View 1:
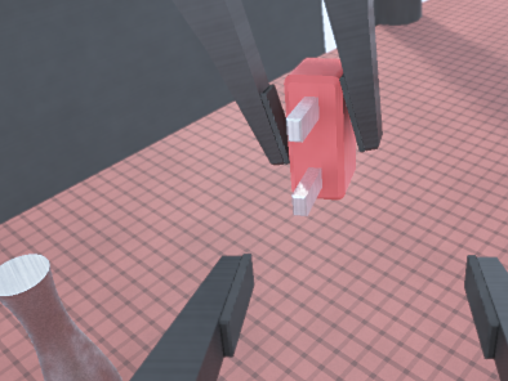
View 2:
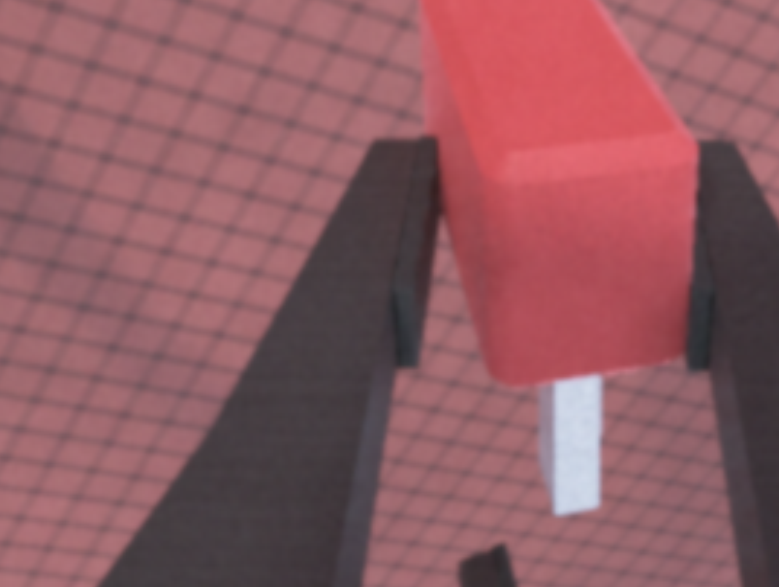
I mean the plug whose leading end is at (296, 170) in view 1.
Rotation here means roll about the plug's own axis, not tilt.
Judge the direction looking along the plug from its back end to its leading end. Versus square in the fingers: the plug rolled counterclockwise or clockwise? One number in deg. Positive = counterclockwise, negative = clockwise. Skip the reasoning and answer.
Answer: 13.7
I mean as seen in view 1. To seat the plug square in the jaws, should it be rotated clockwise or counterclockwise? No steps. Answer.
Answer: Counterclockwise
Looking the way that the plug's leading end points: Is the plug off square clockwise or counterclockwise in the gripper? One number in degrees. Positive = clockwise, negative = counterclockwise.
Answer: -13.7
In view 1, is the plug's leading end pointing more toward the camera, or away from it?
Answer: Toward
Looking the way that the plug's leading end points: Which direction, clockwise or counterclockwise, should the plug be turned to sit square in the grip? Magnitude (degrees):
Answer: 13.7° clockwise
